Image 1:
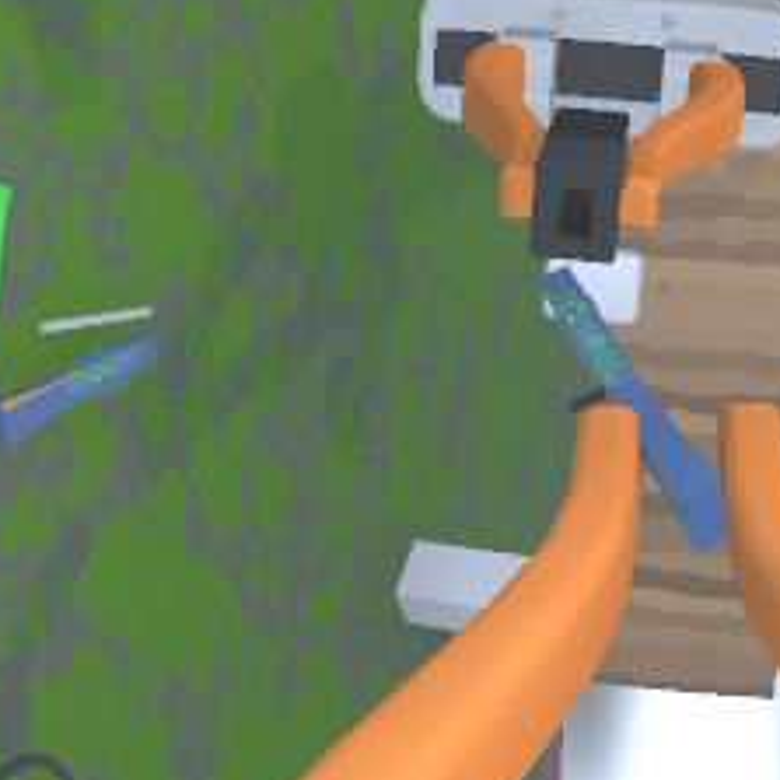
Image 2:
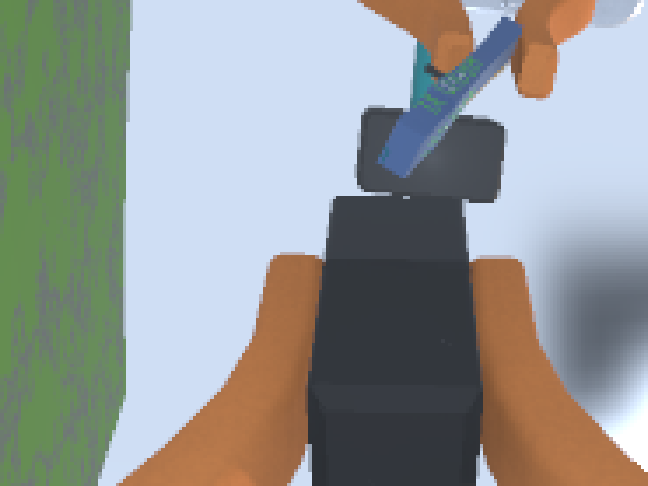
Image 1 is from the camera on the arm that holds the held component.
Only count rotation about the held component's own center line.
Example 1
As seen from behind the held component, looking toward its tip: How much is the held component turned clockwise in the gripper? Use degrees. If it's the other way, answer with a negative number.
-17.7
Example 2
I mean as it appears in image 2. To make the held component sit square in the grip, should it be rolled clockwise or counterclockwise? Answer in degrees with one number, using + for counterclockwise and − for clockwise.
+17.7
